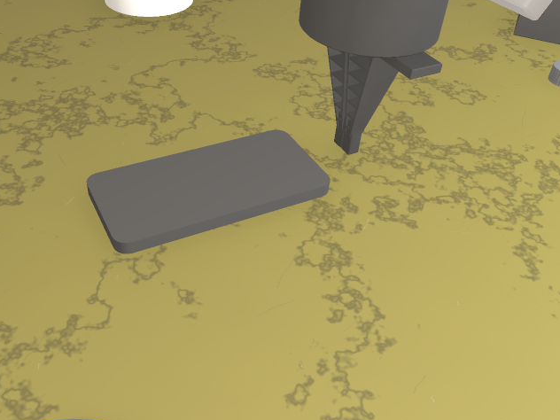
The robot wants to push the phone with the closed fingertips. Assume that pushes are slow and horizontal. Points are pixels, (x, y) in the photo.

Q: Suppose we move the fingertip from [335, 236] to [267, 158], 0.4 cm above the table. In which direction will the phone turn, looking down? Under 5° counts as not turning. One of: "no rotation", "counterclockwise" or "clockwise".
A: counterclockwise
